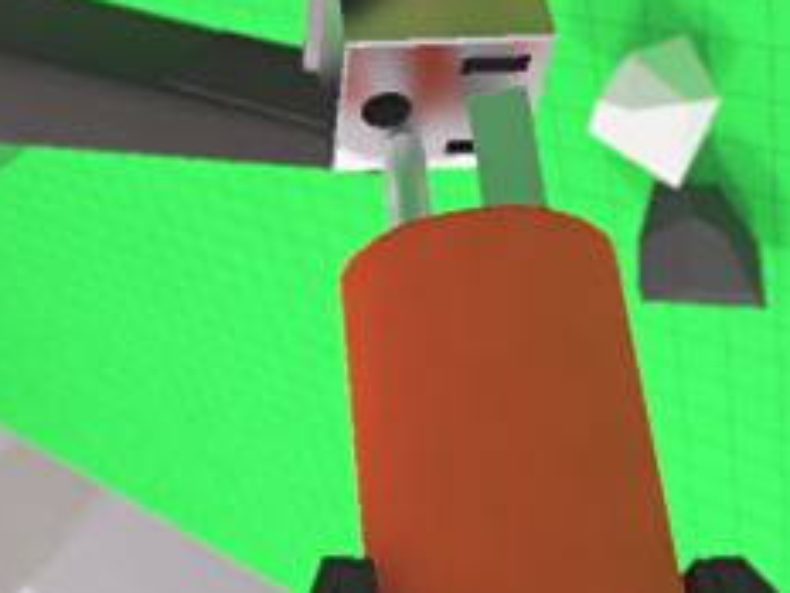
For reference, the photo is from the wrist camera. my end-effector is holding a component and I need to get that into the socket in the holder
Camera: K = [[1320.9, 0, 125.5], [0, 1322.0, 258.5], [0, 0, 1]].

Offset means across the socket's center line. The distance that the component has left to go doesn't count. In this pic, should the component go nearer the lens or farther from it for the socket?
Nearer

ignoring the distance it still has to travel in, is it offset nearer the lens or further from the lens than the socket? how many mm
further from the lens, 2.5 mm

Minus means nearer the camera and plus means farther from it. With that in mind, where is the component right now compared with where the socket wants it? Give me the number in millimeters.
+2.5 mm

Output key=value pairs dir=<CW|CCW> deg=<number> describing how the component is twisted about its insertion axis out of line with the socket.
dir=CCW deg=16

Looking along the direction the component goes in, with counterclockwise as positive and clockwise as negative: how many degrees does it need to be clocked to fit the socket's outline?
-16°

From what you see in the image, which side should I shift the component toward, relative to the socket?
The left

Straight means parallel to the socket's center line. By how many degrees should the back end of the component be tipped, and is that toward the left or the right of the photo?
4°, toward the right.

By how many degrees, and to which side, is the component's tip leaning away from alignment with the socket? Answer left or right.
4 degrees, right

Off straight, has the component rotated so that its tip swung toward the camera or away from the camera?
Toward the camera

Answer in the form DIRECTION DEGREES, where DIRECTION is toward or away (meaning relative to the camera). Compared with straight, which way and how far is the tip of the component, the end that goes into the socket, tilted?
toward 10

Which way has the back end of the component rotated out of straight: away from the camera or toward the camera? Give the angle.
Away from the camera, 10°
